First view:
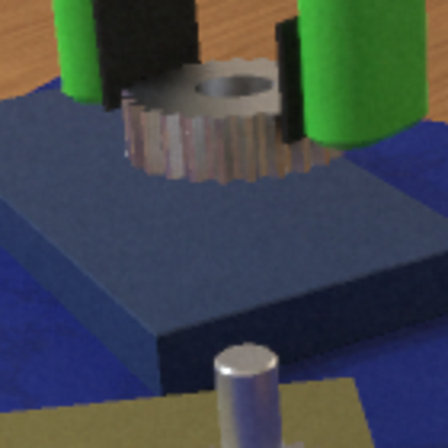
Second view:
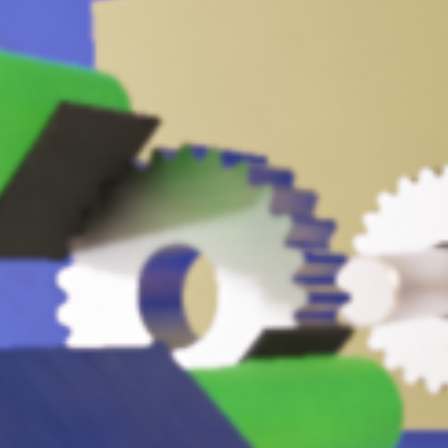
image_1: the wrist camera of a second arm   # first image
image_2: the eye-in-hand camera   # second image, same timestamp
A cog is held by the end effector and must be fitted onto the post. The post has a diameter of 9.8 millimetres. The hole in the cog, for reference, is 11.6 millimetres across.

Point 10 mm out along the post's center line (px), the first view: (241, 299)
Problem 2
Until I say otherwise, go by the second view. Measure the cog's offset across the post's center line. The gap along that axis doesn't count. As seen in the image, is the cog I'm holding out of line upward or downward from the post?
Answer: upward
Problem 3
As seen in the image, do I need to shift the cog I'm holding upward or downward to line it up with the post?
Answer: downward
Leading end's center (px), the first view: (239, 147)
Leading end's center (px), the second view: (225, 297)
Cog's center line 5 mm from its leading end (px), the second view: (199, 297)
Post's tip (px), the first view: (245, 357)
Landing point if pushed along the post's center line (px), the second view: (374, 279)
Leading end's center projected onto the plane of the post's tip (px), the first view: (254, 352)
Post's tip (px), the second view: (364, 291)
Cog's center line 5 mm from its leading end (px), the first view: (237, 114)
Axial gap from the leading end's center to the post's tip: 34 mm
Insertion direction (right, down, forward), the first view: [0.03, 0.87, 0.49]
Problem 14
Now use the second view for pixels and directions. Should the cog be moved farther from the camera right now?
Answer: Yes
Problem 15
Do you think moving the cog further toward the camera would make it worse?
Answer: Yes
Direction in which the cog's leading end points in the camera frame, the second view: [0.53, 0.02, 0.85]
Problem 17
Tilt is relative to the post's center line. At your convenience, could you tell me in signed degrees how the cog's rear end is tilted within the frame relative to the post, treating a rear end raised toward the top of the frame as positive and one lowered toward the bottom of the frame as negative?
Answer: +4°
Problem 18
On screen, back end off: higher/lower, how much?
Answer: Higher, 4°
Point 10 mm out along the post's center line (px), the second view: (325, 296)
